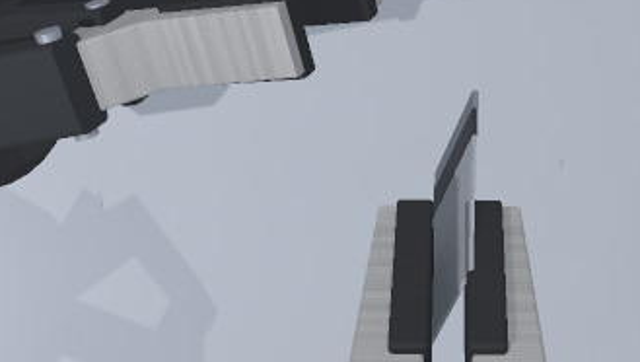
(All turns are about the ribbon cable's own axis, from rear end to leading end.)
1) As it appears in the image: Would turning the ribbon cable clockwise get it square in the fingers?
no
